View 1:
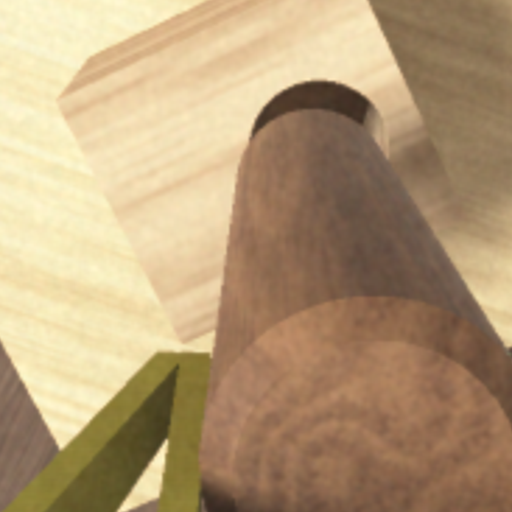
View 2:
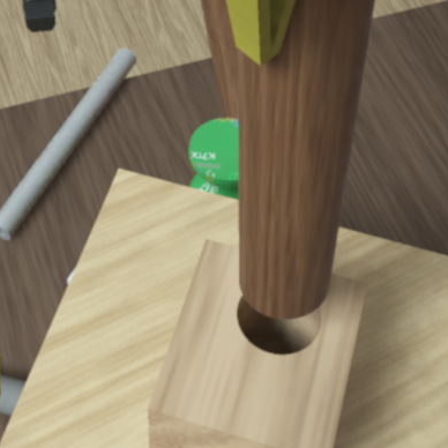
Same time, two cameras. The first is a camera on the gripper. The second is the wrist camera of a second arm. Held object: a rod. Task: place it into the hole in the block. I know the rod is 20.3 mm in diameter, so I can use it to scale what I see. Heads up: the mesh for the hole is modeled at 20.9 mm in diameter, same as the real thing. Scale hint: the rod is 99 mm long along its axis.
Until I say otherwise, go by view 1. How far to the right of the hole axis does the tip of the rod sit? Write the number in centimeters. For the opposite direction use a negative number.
-0.2
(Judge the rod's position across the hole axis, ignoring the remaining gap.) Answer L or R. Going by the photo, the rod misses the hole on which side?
L
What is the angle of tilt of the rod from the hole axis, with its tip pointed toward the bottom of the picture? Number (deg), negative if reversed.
6
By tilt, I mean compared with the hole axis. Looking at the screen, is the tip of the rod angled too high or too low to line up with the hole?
Too low
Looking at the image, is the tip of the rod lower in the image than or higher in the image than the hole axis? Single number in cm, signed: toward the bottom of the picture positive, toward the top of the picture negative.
0.0
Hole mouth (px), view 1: x=318, y=148
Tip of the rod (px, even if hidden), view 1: x=312, y=182
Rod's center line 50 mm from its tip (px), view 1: x=331, y=271
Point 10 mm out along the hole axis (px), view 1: x=322, y=166
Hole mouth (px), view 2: x=279, y=315
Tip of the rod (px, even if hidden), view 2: x=283, y=284
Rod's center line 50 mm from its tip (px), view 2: x=294, y=136
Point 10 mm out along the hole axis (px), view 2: x=284, y=296
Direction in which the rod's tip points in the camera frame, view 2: [0.06, 0.60, 0.80]
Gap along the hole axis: 1.8 cm
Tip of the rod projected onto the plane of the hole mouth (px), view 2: x=274, y=320
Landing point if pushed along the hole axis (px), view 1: x=307, y=148
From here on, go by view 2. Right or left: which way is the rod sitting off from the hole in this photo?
left
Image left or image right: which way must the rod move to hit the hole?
Image right
